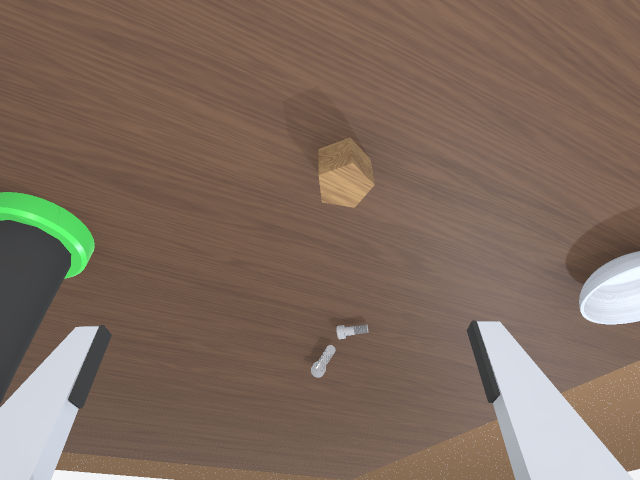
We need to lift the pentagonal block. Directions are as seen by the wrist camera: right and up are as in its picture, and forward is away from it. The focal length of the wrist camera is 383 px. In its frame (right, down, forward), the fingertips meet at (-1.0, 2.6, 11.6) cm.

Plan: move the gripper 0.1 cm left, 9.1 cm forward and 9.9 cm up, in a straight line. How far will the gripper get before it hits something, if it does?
All the way

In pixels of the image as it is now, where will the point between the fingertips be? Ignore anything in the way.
(300, 105)

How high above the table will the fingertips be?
3.8 cm
